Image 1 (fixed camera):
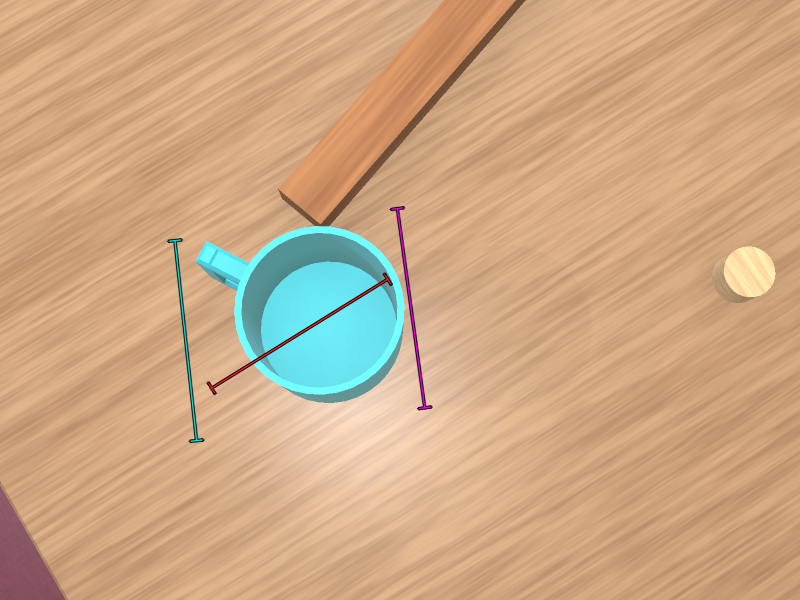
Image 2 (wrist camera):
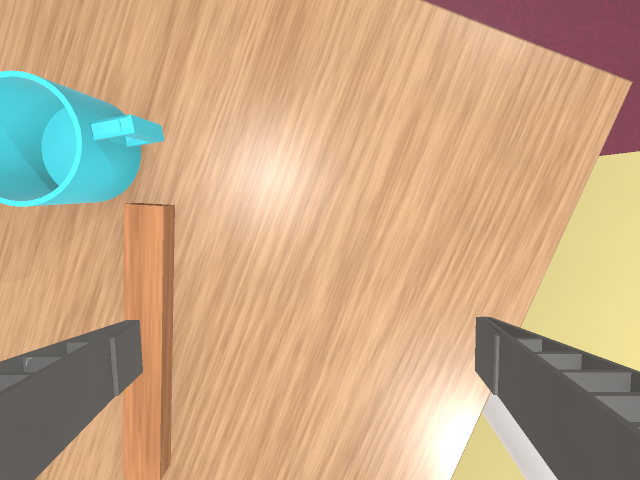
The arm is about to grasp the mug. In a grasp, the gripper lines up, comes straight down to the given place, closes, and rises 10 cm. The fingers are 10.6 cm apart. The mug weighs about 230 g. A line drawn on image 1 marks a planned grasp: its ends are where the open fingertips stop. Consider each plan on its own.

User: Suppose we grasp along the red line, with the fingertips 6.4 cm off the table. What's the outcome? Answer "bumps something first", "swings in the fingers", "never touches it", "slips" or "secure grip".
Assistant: bumps something first

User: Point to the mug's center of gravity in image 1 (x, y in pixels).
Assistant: (315, 316)

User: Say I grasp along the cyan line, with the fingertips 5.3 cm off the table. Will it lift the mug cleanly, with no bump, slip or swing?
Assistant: No
